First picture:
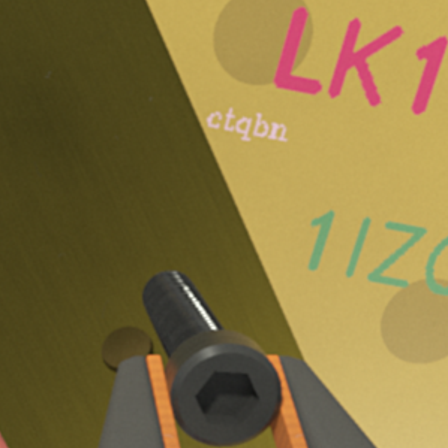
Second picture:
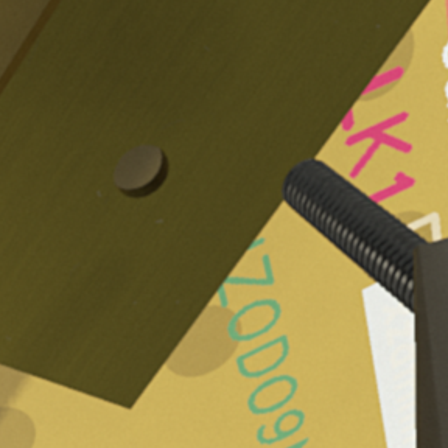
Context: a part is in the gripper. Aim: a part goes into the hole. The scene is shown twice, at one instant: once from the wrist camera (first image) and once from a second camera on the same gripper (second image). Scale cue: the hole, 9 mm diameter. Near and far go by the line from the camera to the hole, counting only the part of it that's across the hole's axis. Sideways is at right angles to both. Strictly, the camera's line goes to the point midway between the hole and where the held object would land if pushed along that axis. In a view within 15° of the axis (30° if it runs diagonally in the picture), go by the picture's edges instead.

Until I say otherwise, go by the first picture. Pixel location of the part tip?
(168, 295)

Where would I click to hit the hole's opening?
(127, 350)

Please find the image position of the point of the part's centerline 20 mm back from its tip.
(191, 336)

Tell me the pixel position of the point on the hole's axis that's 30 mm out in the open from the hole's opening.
(159, 423)

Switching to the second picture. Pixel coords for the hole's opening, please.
(141, 171)

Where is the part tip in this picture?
(305, 183)

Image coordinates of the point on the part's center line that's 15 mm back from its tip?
(364, 232)

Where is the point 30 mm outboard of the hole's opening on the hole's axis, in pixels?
(228, 276)

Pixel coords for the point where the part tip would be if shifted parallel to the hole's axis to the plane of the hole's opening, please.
(238, 120)

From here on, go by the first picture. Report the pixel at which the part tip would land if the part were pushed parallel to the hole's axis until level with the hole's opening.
(144, 256)

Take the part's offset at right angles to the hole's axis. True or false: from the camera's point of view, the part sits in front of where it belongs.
True

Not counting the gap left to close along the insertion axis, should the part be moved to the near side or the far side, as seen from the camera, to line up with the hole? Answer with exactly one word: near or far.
far

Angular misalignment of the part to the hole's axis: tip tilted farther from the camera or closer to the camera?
farther

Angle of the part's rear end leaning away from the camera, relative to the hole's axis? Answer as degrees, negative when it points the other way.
-3

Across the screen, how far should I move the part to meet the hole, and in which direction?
9.7 mm to the left

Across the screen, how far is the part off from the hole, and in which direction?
9.7 mm to the right

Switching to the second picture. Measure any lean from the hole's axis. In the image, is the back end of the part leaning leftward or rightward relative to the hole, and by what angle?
Rightward, 3°

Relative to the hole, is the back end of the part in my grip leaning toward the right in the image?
Yes
